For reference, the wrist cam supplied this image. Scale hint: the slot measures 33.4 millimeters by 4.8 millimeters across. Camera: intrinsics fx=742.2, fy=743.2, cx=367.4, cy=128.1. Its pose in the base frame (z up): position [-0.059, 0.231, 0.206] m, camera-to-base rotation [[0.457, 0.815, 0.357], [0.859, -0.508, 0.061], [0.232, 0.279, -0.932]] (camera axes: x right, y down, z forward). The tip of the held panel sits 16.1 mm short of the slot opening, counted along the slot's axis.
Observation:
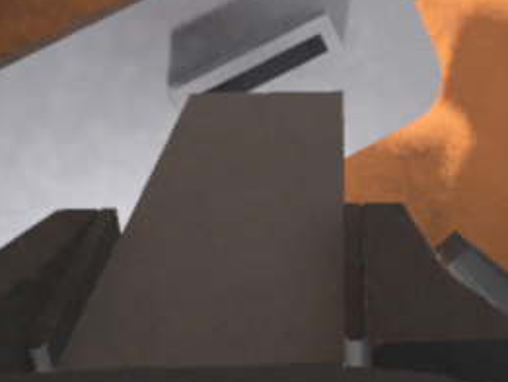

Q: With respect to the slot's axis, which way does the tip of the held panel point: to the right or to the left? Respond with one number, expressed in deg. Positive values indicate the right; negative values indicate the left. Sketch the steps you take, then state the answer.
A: Tip at (267, 97)
50 mm back along its center line: (236, 230)
If it were straight, that would be at (304, 181)
The difference has a component of 69.3 px to the left
At about 6.98 px/mm, that's 69.3 / 6.98 = 9.9 mm
Its tail end leans asin(9.9 / 50) = 11° that way, so its tip points to the right
Answer: +11
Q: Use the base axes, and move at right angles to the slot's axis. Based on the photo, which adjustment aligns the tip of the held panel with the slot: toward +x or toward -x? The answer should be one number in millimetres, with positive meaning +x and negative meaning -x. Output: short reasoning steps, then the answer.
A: Move to the right ≈ -0.2 mm, along [0.47, 0.88, 0.00]
Move toward the bottom of the picture ≈ -1.3 mm, along [0.88, -0.47, 0.00]
x: -0.2 × 0.47 + -1.3 × 0.88 = -1.2 mm
Answer: -1.2
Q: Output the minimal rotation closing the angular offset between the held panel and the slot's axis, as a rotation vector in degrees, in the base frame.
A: [-14, -2, 0]
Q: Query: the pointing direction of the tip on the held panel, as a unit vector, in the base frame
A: [-0.03, 0.24, -0.97]
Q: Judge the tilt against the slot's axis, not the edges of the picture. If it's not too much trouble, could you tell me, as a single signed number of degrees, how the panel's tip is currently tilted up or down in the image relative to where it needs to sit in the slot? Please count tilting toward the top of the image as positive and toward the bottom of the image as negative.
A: +8°
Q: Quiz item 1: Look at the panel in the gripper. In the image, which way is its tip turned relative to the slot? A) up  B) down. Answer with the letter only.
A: A
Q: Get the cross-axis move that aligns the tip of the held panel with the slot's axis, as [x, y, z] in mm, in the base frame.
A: [-1.2, 0.4, 0.0]
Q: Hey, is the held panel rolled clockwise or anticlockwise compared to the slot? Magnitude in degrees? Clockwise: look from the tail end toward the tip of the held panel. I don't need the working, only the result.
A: 23 degrees clockwise
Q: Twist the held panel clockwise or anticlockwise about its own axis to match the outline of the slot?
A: Anticlockwise
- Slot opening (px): (258, 75)
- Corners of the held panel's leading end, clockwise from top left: (190, 92), (343, 90), (343, 102), (191, 105)
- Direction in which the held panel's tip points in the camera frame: [-0.03, -0.42, 0.91]
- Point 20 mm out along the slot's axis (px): (268, 96)
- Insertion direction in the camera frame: [-0.23, -0.28, 0.93]
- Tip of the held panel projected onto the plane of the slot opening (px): (260, 80)
